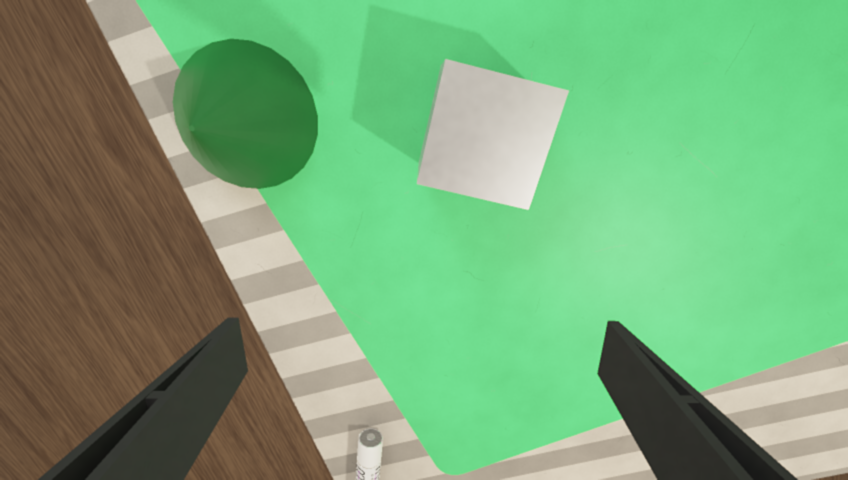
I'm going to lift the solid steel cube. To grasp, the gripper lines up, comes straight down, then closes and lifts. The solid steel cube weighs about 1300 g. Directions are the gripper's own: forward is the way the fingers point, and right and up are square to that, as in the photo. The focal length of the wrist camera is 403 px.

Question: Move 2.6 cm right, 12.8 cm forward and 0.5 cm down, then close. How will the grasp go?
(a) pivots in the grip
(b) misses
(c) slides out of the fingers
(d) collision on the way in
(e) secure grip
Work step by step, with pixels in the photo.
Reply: Open fingertips: [386, 216] and [555, 218]
Their height above the table: 2.0 cm
Way in: clear.
Between the pads: nothing. They close 0.7 cm to the side of it.
Answer: b
